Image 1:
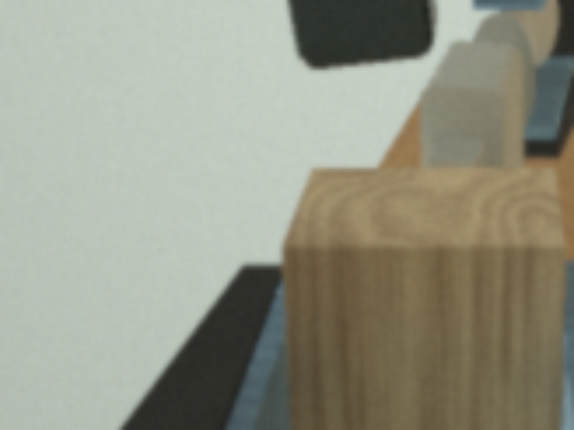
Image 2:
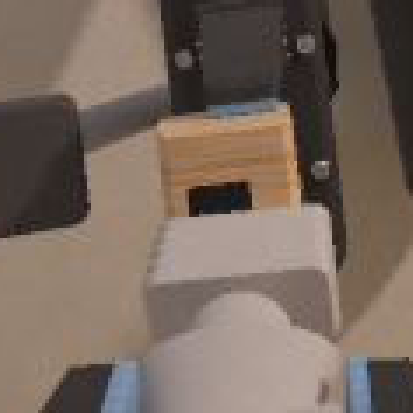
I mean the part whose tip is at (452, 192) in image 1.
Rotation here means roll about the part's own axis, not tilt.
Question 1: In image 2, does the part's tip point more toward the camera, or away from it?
away

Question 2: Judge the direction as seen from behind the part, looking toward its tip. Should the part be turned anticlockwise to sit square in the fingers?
no

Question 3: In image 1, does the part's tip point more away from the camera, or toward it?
toward

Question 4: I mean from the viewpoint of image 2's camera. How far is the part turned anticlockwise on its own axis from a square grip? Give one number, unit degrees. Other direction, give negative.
5.1
